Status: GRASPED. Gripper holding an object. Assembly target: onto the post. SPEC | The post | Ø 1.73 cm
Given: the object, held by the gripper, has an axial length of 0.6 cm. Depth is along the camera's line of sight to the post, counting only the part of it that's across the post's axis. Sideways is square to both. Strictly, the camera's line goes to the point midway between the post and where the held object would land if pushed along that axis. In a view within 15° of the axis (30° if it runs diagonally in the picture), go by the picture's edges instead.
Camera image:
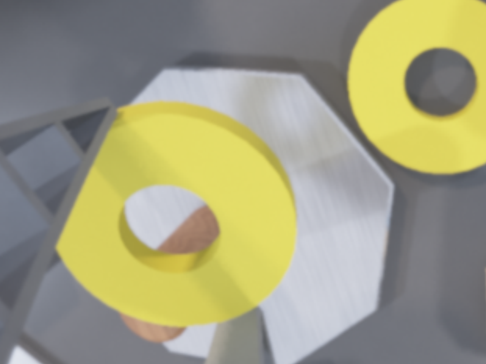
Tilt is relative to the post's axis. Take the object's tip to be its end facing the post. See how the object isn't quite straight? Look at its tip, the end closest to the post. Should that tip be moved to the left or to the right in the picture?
Right
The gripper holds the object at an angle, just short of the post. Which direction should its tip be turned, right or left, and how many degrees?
Right, 15.7 degrees
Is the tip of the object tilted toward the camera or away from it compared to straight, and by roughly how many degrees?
Toward the camera, 2.0°
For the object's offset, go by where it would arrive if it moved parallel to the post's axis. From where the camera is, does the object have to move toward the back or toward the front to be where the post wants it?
back
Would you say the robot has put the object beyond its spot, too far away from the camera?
No
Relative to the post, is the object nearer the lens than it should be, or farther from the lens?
Nearer
